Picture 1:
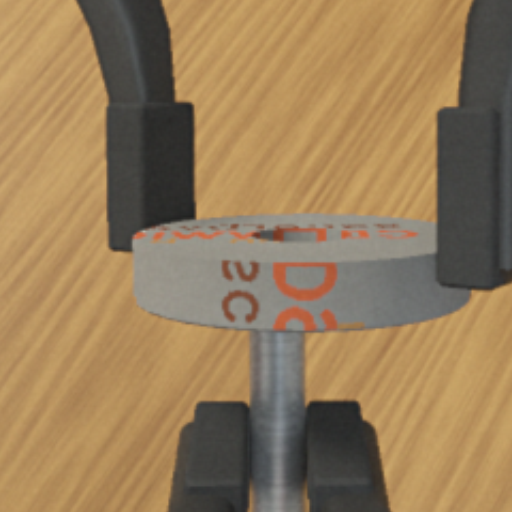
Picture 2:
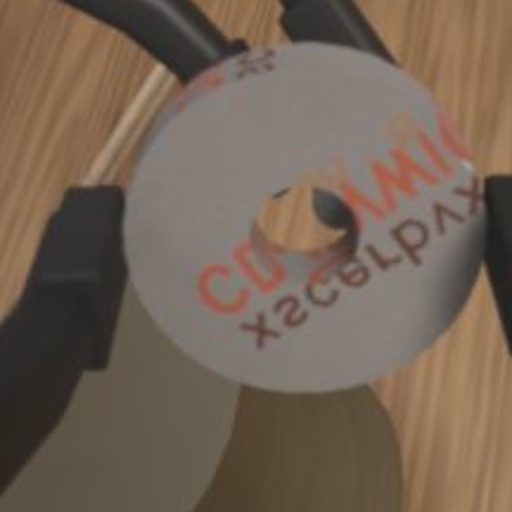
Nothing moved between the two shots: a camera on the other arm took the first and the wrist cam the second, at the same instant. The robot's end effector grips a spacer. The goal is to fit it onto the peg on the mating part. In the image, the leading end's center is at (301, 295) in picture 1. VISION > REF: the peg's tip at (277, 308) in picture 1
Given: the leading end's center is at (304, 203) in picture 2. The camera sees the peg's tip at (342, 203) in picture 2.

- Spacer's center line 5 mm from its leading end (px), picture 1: (301, 249)
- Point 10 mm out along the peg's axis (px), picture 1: (276, 218)
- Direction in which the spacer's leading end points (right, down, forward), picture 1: [0.01, 1.00, 0.07]
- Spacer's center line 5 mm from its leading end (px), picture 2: (304, 227)
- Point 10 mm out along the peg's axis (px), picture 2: (346, 252)
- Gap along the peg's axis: 2.1 mm
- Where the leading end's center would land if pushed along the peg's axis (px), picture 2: (303, 194)
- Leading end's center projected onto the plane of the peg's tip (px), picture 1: (301, 314)

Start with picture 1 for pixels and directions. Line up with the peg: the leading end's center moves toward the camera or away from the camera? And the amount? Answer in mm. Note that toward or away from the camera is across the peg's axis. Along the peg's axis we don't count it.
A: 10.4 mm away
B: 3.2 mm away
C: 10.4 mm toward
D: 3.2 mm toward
B

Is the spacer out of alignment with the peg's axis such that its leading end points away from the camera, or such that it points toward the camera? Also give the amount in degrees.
0 deg

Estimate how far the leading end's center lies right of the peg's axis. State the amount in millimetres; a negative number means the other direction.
2.7
